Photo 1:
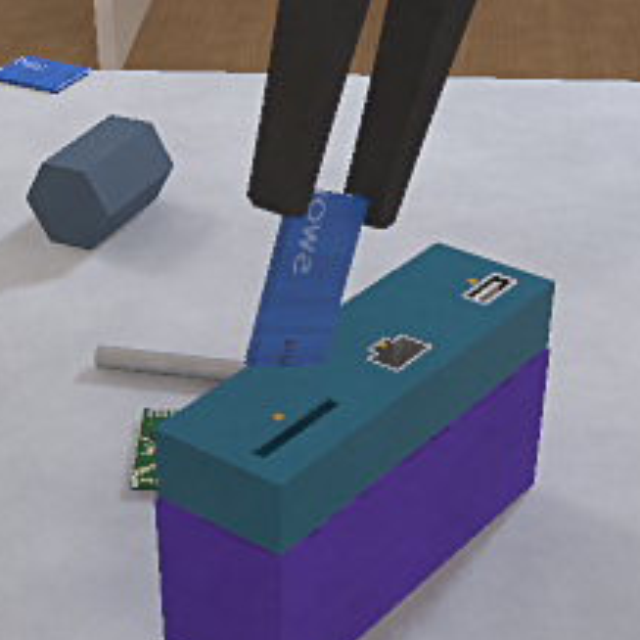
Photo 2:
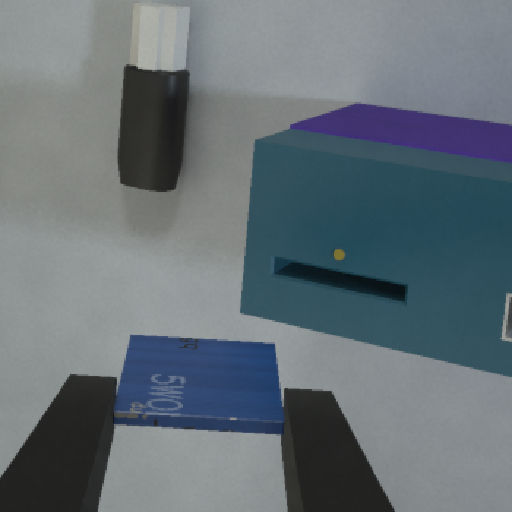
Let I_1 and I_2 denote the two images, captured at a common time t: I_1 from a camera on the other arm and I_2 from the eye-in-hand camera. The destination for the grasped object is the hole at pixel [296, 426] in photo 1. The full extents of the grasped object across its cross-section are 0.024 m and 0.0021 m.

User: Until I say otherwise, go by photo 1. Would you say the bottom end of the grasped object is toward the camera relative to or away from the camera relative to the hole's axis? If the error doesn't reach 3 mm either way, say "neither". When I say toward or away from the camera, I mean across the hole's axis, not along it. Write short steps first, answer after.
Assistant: Photo 1: leading end at [285, 365], hole at [296, 426]
Photo 2: leading end at [202, 344], hole at [336, 280]
Let g be the gap along the axis, d the offset away from photo 1's camera, and s the offset to the right in photo 1
s ≈ -2.2 mm
In photo 1 it looks 11.2 mm out along the axis: 0.83 g + 0.55 d = 11.2
In photo 2 it looks 24.5 mm out along the axis: 0.42 g - 0.9 d + 0.09 s = 24.5
Solving: g = 24.2 mm, d = -16.2 mm
So: Toward
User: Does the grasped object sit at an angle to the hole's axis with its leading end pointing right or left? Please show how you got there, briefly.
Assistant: Leading end at [285, 365]
30 mm back along its center line: [328, 203]
If it were straight, that would be at [284, 214]
The difference has a component of 43.9 px right
At about 5.73 px/mm, that's 43.9 / 5.73 = 7.7 mm
Its tail end leans asin(7.7 / 30) = 15° that way, so its leading end points left
So: Left
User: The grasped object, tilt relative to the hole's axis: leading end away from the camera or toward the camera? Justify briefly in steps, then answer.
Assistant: If it were straight, the grasped object would be seen about 59° from end-on
It's seen about 80° from end-on
Its tail end leans 80 - 59 = 21° away from the camera, so its leading end points toward the camera
So: Toward
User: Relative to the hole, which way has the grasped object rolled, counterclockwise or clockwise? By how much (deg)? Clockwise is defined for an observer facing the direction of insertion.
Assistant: 1° counterclockwise
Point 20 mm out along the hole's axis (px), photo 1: [296, 339]
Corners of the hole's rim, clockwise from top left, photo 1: [252, 451], [328, 397], [339, 402], [263, 456]
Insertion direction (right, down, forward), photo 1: [0.01, 0.78, 0.62]
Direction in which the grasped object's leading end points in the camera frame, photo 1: [-0.25, 0.92, 0.30]
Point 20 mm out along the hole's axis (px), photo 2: [294, 309]
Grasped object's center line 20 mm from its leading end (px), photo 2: [199, 390]
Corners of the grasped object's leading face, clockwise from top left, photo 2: [130, 334], [275, 342], [274, 355], [130, 346]
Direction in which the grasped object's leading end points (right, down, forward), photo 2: [0.04, -0.16, 0.99]
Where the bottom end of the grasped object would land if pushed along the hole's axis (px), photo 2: [260, 307]
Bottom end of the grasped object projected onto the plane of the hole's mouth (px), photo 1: [285, 472]
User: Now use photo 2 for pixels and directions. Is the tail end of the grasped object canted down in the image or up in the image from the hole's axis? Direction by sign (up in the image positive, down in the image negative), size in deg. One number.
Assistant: -1
